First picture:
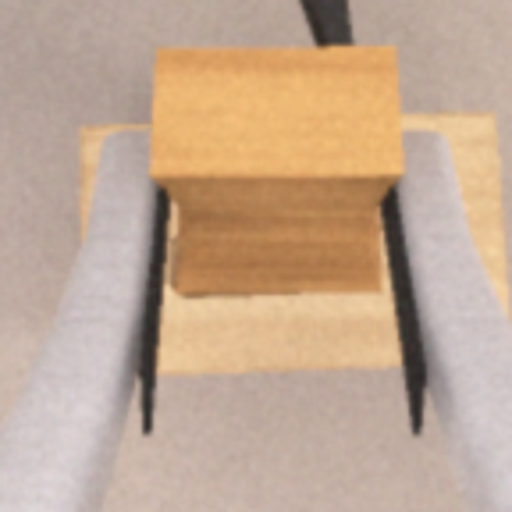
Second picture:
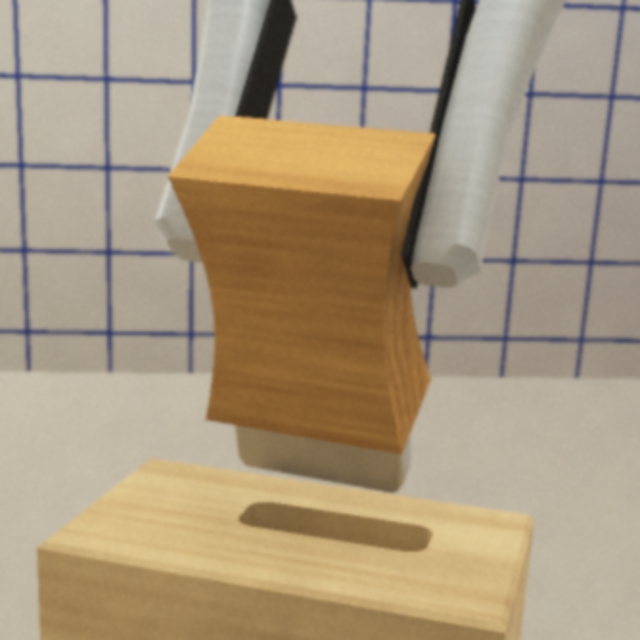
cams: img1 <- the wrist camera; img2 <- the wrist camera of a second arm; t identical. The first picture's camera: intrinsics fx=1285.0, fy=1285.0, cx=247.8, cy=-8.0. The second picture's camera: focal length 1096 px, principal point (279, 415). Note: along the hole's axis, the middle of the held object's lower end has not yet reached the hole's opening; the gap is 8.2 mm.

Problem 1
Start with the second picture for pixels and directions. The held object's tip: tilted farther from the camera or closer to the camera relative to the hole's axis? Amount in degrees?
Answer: Farther, 22°

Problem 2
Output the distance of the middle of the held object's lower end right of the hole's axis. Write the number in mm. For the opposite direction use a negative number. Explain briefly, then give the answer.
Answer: Tip at (323, 465), hole at (334, 525)
Gap along the axis ≈ 8.2 mm
Pushed straight in, it lands at (321, 521)
Its miss has a component of 14.0 px left
Scale that way ≈ 7.37 px/mm
Offset = 14.0 / 7.37 = 1.9 mm
Answer: -1.9

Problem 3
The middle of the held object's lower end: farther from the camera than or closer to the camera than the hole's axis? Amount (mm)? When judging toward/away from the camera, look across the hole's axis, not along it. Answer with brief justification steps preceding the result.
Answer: Tip at (323, 465), hole at (334, 525)
Gap along the axis ≈ 8.2 mm
Pushed straight in, it lands at (321, 521)
Its miss has a component of 3.6 px farther from the camera
Scale that way ≈ 2.96 px/mm
Offset = 3.6 / 2.96 = 1.2 mm
Answer: Farther, 1.2 mm

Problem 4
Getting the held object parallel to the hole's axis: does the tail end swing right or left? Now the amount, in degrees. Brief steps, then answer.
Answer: Tip at (323, 465)
30 mm back along its center line: (311, 276)
If it were straight, that would be at (335, 241)
The difference has a component of 21.0 px left
At about 8.27 px/mm, that's 21.0 / 8.27 = 2.5 mm
Its tail end leans asin(2.5 / 30) = 5° that way, so its tip points right
Answer: Right, 5°

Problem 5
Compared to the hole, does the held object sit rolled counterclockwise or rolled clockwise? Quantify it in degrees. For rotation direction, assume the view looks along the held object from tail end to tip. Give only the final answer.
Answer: Clockwise, 2°

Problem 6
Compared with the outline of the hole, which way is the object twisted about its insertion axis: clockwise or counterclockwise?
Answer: It's twisted clockwise.
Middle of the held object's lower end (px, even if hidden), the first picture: (278, 268)
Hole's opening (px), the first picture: (262, 261)
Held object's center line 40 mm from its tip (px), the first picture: (276, 133)
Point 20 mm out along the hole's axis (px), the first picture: (263, 267)
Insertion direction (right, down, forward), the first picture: [0.00, 0.17, 0.98]
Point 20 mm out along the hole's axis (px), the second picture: (342, 383)
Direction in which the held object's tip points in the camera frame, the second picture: [0.08, 0.76, 0.64]
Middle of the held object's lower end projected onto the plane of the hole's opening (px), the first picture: (277, 266)

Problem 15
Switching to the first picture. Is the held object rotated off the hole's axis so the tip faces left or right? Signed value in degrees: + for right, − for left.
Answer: 1
